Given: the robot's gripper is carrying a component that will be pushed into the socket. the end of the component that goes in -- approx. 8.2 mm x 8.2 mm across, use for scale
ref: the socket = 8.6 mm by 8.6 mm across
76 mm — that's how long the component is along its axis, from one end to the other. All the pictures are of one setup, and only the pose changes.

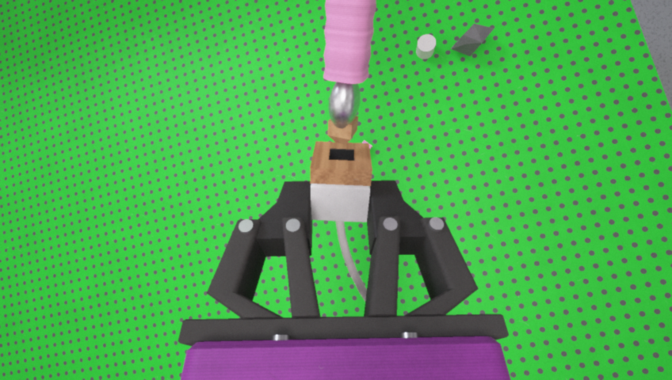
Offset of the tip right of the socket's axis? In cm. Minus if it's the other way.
-0.01
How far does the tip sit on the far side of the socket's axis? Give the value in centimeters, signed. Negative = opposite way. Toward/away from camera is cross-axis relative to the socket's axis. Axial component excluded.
0.02
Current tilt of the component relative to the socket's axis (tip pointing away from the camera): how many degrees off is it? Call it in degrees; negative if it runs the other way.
2
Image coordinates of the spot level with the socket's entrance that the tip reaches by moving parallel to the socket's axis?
x=341, y=154
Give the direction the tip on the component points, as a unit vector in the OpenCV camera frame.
[-0.05, 0.81, 0.58]
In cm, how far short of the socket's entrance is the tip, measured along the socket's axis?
0.50 cm

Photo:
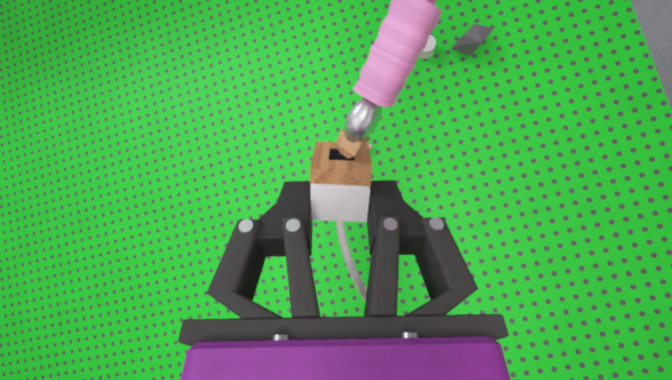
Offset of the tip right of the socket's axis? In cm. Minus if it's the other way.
0.16
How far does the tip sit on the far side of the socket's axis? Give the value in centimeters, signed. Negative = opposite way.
-0.20
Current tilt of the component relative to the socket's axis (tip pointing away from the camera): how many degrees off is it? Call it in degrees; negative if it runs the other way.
0
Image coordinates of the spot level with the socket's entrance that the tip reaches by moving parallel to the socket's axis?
x=346, y=157
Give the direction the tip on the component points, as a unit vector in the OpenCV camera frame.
[-0.38, 0.76, 0.53]
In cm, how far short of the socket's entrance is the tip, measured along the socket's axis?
0.10 cm
